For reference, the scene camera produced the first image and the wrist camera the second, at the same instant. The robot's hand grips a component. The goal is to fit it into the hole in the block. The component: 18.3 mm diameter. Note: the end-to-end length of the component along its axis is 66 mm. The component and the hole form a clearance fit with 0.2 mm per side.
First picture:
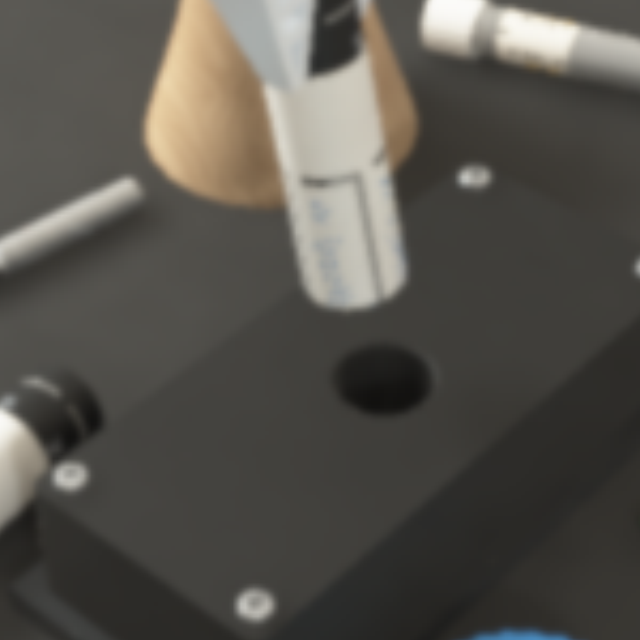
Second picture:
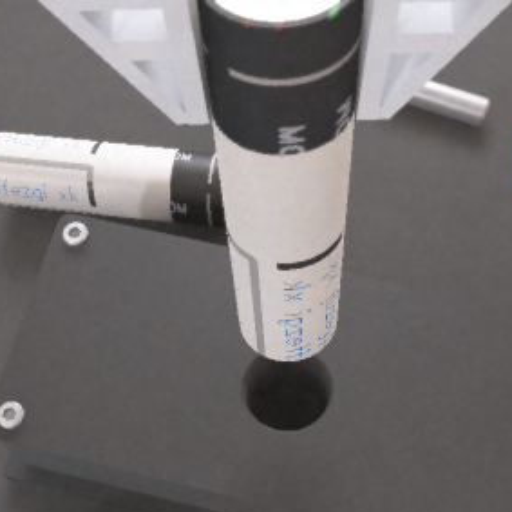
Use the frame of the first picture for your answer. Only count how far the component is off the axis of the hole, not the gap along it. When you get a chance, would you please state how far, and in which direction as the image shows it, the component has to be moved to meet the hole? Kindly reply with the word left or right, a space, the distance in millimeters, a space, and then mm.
right 5.0 mm
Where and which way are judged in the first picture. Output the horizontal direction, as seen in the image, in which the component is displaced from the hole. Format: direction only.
left
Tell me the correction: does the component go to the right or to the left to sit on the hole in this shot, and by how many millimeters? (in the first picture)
To the right, 5.0 millimeters
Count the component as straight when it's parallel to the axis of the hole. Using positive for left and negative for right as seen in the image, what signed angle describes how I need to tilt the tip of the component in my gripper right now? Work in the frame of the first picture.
8°
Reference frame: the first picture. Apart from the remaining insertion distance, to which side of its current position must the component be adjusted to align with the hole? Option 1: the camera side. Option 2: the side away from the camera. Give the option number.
1
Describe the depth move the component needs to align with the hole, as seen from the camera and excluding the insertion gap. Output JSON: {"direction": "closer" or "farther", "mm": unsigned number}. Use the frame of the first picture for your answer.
{"direction": "closer", "mm": 2.8}
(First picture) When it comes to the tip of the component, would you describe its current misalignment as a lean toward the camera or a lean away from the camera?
Toward
